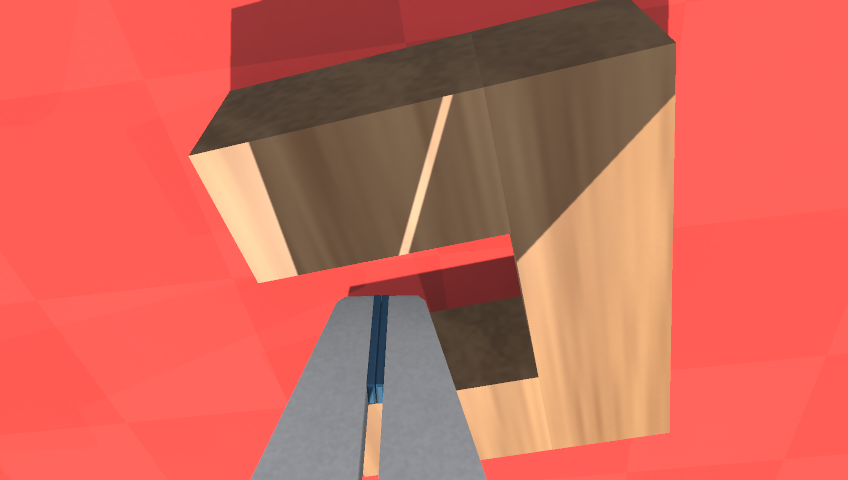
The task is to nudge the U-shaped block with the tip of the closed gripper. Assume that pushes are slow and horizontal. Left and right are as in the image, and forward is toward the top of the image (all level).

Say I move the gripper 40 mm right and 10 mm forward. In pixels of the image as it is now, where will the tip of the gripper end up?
[641, 254]

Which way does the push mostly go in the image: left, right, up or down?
right

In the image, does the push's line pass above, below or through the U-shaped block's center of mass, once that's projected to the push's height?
Through it

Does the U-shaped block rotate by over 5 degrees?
No

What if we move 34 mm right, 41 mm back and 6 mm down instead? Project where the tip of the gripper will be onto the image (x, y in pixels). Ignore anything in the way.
[548, 420]
